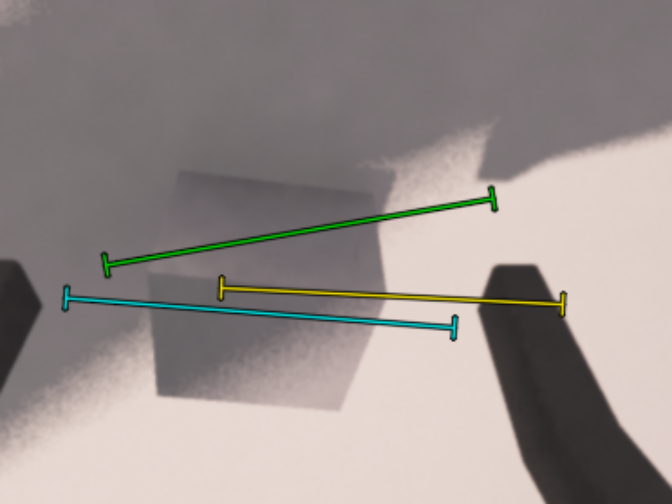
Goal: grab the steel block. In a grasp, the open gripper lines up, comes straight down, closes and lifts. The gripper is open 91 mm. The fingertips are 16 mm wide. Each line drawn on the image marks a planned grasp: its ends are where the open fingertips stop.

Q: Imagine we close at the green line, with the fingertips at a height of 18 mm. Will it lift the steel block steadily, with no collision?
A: No
